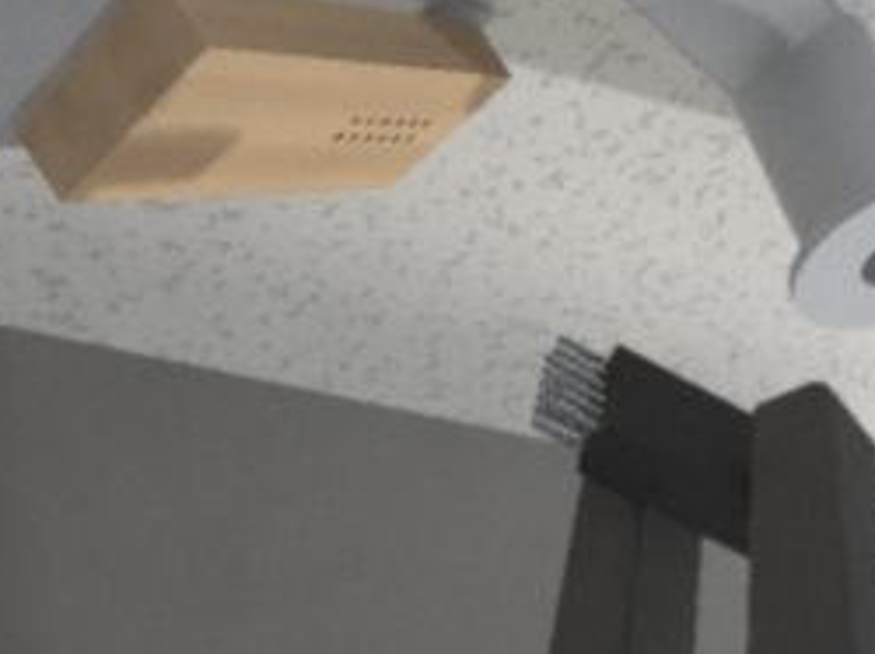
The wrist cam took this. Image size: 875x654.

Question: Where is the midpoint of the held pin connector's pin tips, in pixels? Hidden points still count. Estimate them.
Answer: [544, 377]
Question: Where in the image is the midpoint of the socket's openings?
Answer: [384, 130]
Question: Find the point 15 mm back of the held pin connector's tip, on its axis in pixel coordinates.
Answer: [682, 448]
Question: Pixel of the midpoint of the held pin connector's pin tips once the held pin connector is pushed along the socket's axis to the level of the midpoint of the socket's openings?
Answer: [360, 102]
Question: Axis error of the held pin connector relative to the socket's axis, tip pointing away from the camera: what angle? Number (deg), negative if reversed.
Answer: -17
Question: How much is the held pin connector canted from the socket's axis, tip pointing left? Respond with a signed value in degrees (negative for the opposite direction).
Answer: 29
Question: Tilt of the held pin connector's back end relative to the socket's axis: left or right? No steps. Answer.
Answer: Right
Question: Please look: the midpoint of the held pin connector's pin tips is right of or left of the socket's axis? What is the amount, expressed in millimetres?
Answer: 0.4 mm left
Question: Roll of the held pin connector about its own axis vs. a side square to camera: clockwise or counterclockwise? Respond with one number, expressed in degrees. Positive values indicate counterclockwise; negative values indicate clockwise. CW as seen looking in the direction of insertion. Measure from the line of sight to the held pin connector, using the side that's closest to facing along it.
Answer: 28
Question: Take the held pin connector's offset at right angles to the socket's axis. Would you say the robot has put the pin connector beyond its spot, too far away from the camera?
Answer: No
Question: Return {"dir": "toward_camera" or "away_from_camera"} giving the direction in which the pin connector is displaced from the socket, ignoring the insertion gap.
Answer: {"dir": "toward_camera"}
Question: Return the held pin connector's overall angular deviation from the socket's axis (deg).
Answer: 33
